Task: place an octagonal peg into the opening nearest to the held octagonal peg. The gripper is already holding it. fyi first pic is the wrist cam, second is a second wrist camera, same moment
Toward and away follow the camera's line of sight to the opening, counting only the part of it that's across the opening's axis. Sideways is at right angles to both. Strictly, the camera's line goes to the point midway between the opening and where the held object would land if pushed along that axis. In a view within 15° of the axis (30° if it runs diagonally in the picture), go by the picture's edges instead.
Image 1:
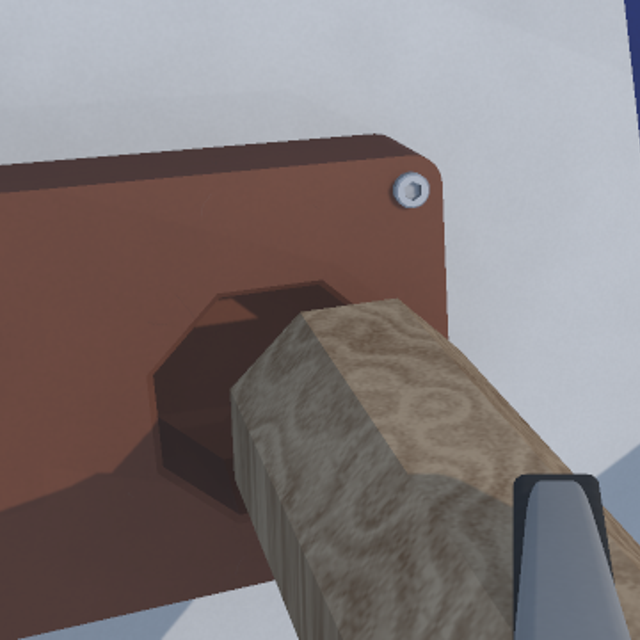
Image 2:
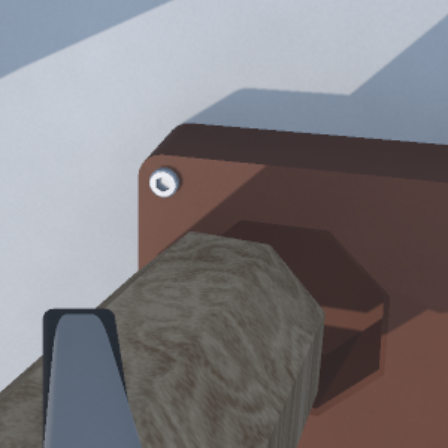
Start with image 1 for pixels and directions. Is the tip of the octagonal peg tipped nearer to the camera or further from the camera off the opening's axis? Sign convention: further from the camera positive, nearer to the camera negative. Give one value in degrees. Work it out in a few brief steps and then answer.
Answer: If it were straight, the octagonal peg would be seen about 27° from end-on
It's seen about 34° from end-on
Its back end leans 34 - 27 = 7° further from the camera, so its tip points nearer to the camera
Answer: -7
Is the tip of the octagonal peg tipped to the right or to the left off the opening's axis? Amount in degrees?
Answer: 1 degree left
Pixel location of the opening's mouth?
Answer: (280, 403)
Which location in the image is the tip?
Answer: (350, 412)
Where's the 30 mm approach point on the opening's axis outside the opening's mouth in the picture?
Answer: (318, 486)
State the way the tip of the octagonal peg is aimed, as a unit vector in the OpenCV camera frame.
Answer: [-0.43, -0.31, 0.85]
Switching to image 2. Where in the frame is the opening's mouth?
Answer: (279, 319)
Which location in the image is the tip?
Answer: (222, 330)
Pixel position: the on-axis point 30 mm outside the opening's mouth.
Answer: (255, 402)
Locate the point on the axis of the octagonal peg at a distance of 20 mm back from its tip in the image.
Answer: (192, 372)
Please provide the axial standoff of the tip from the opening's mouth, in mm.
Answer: 8.1
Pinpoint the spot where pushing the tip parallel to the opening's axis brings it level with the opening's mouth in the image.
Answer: (230, 311)
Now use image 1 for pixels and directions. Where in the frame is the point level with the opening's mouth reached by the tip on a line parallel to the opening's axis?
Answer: (339, 393)
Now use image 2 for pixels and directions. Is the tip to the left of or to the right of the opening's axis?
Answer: Left
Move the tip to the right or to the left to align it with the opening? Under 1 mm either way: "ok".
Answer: Right
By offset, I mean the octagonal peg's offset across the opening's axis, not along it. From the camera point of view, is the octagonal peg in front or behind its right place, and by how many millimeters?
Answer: Behind, 2.5 mm
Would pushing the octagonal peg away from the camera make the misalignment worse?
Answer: Yes
